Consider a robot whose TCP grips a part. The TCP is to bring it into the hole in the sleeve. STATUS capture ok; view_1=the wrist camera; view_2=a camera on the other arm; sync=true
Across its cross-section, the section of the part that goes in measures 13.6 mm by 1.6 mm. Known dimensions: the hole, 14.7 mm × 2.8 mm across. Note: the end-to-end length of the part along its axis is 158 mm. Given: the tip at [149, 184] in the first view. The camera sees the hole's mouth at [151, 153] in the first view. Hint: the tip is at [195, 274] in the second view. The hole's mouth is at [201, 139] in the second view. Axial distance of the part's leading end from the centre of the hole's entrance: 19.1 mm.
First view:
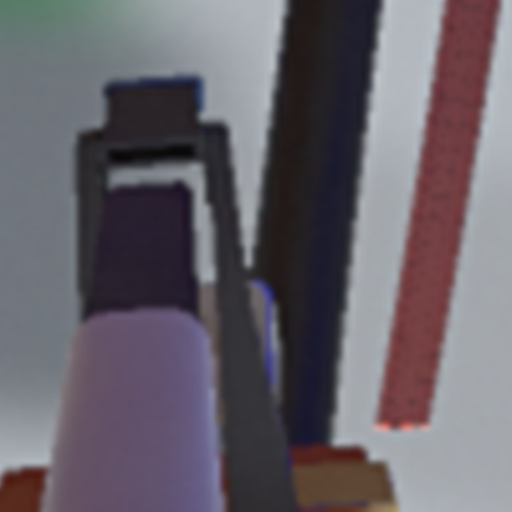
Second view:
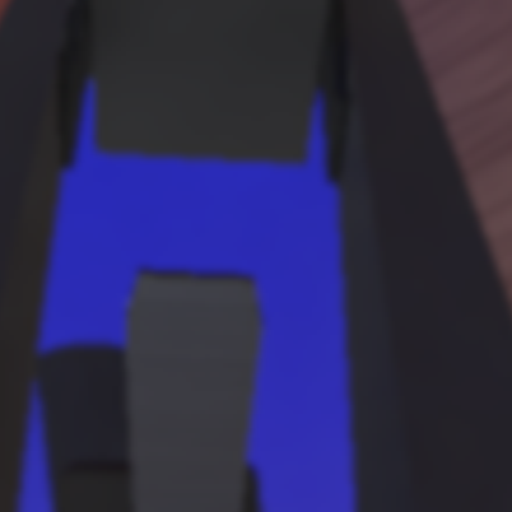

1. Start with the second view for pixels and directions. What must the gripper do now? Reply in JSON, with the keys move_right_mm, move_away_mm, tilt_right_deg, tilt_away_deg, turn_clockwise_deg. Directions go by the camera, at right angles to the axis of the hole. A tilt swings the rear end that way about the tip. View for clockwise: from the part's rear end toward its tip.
{"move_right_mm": 0.0, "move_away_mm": 0.0, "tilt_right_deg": 0, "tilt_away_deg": 0, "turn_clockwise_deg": 0}
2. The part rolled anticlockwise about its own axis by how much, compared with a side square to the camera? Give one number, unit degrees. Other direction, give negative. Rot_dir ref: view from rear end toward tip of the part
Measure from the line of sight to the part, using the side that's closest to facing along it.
0
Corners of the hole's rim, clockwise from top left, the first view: [107, 148], [194, 142], [195, 158], [109, 164]
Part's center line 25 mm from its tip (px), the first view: [147, 233]
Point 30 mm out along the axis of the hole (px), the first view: [148, 204]
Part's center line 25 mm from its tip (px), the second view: [190, 403]
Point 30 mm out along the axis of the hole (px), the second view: [193, 336]
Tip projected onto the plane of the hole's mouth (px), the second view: [201, 139]
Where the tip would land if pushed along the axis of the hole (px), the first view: [151, 153]
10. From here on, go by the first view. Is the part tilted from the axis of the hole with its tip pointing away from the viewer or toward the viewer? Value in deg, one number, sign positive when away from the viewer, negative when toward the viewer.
0
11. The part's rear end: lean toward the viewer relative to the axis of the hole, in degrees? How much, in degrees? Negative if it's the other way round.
0
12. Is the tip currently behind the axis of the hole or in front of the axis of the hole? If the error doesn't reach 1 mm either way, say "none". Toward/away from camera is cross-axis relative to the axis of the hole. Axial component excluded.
none
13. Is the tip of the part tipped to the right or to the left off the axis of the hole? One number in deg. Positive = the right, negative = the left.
0
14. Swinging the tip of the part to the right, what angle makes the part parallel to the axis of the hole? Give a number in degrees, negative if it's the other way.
0
